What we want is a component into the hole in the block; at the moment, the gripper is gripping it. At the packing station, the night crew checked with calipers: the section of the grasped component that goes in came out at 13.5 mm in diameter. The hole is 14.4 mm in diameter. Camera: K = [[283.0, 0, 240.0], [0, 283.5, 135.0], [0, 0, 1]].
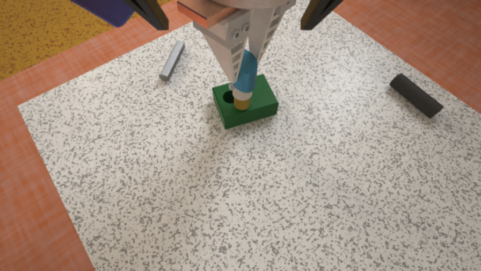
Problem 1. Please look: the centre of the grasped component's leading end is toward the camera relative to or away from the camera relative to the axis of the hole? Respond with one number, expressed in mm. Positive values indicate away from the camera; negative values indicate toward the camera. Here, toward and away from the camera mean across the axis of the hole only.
-8.7
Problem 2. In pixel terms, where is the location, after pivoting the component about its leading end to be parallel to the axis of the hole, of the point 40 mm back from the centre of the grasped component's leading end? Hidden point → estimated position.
[242, 72]
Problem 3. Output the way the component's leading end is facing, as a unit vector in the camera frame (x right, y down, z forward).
[-0.03, 0.56, 0.83]
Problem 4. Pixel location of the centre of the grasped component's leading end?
[241, 104]
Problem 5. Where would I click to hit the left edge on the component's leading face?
[234, 104]
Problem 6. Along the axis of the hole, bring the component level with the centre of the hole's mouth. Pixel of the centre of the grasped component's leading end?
[241, 104]
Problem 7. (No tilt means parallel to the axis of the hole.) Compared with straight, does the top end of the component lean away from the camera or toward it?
away
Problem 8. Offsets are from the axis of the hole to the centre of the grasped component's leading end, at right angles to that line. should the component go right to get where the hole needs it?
no
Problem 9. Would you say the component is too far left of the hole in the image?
No
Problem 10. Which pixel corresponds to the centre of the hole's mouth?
[230, 97]
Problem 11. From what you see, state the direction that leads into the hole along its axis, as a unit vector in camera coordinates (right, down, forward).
[-0.01, 0.50, 0.87]
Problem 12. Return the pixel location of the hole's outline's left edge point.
[222, 97]
